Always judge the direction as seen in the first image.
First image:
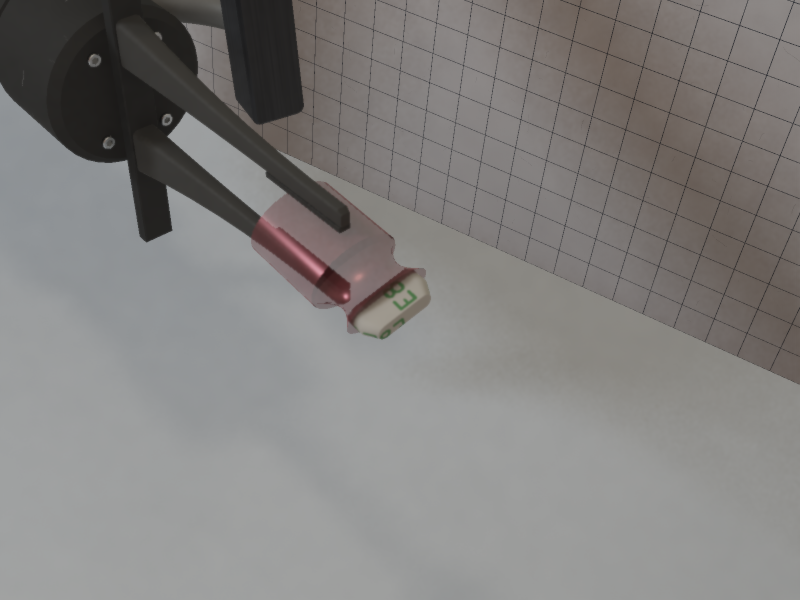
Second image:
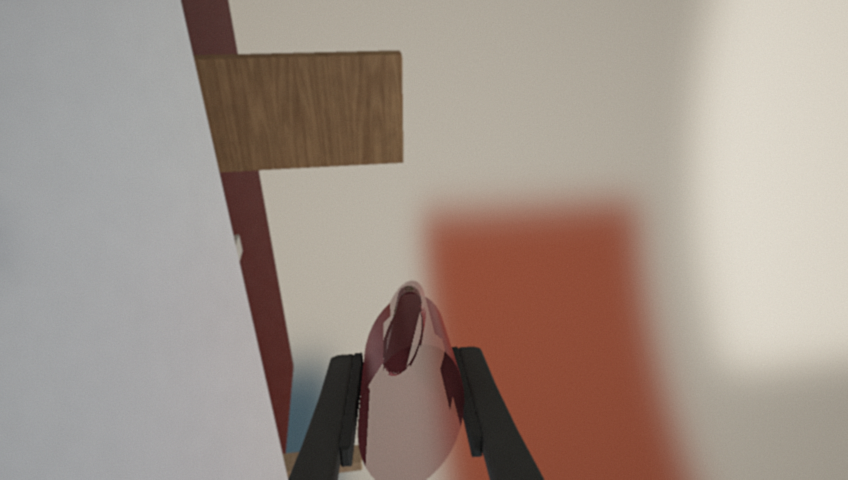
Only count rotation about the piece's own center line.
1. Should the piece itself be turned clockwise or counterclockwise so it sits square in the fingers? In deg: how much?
Clockwise, 16°
